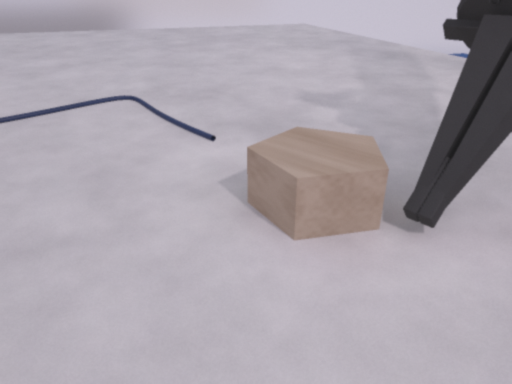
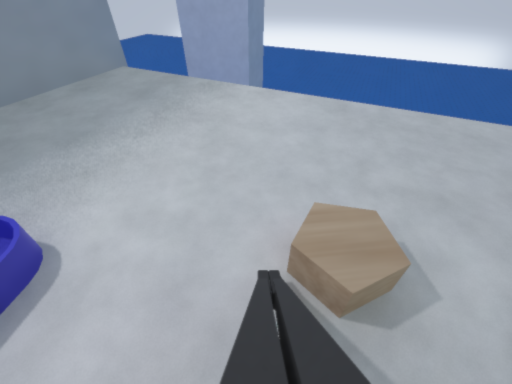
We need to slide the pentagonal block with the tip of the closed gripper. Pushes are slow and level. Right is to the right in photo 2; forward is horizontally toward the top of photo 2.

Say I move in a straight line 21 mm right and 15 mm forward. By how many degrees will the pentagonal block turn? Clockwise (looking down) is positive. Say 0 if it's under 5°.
12

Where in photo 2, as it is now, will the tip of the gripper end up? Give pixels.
(297, 257)

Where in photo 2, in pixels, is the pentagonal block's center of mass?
(341, 253)

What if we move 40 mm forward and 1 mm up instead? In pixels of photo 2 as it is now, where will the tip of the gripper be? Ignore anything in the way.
(266, 228)
